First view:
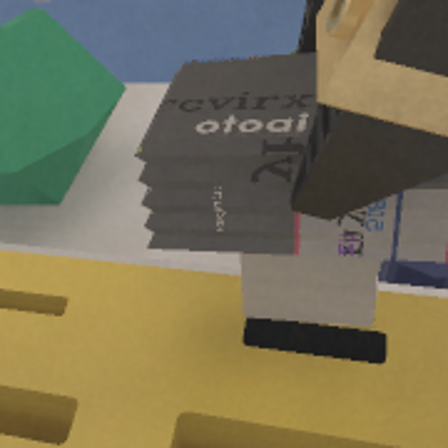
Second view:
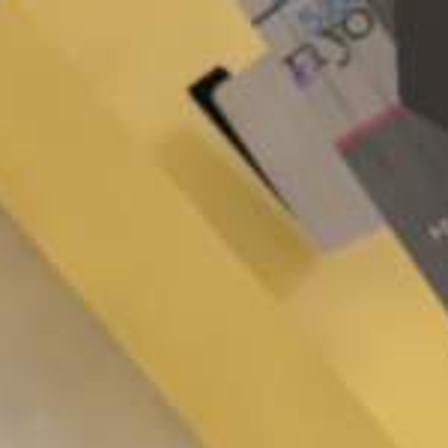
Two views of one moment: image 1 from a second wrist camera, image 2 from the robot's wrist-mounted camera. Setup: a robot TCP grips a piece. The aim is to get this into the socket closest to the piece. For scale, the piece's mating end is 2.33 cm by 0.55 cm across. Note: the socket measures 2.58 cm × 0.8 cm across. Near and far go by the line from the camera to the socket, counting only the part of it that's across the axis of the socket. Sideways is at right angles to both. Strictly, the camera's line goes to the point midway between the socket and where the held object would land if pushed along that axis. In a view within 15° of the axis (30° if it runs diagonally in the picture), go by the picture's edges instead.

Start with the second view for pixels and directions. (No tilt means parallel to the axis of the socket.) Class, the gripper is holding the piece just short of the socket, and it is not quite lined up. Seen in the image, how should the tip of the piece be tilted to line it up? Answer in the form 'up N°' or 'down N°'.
down 6°
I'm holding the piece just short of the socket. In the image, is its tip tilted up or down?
Up
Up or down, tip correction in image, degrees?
Down 6°
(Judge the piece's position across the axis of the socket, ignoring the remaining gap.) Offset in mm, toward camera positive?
4 mm
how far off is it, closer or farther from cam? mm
closer, 4 mm
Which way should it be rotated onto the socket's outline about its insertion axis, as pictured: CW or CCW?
CCW
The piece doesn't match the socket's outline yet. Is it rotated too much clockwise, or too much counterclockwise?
It's rotated too much clockwise.
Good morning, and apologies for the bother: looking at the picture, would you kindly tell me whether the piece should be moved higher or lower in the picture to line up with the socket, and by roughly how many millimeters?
Higher, by 2 mm
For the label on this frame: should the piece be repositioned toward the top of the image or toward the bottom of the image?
Top
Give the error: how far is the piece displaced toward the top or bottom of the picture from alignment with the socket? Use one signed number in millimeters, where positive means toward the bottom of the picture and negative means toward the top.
+2 mm
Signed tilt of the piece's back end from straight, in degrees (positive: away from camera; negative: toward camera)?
-7°
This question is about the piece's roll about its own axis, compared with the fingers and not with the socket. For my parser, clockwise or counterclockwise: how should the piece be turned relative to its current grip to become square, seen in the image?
counterclockwise
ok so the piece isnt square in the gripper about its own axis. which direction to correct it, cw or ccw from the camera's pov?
ccw
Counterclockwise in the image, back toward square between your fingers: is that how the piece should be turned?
Yes
